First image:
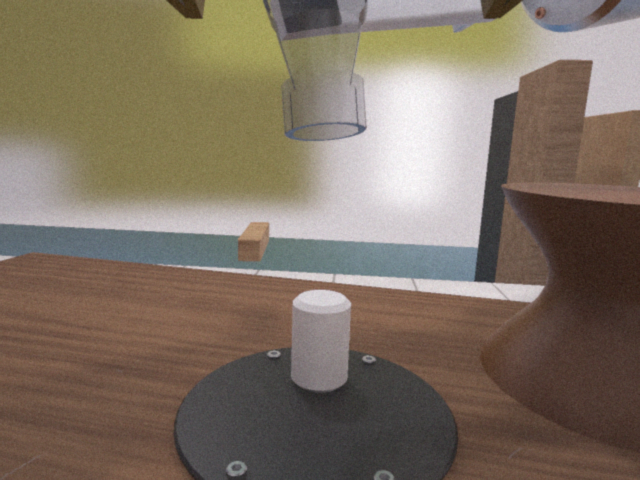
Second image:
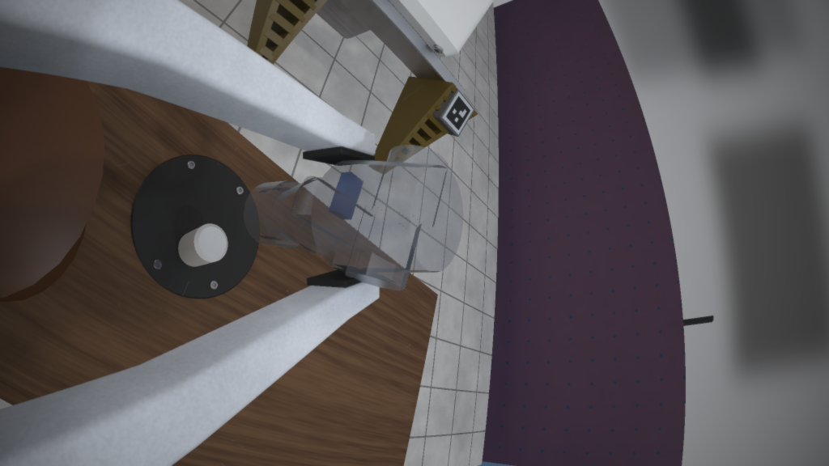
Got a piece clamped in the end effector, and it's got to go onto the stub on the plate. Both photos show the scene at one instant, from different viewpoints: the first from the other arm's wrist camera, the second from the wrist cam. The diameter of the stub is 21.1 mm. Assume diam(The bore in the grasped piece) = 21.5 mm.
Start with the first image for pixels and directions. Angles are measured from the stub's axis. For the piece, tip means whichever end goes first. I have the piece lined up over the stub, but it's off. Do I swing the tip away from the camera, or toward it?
Away from the camera.

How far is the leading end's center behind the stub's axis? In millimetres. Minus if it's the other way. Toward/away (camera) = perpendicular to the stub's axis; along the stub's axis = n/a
-5

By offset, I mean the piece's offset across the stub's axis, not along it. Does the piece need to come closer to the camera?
No.

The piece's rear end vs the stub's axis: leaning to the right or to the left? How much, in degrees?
left, 6.0°

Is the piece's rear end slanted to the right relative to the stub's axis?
no

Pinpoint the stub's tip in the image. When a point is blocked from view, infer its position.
[322, 297]

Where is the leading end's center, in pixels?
[325, 132]

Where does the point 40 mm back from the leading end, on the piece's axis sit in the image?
[317, 7]

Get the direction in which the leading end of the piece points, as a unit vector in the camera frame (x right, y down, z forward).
[0.07, 1.00, 0.02]

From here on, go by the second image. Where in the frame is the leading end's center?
[269, 213]

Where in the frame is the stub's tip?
[212, 242]

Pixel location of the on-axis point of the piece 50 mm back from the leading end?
[355, 216]

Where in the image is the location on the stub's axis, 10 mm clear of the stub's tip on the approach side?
[219, 239]

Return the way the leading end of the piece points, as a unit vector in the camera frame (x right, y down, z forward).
[-0.84, -0.06, 0.54]

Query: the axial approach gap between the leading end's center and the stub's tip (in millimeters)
58 mm

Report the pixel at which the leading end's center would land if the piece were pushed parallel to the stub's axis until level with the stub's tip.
[215, 234]

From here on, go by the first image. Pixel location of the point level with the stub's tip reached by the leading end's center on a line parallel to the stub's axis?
[319, 301]

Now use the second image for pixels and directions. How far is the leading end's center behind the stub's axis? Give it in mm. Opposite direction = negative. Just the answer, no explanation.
3
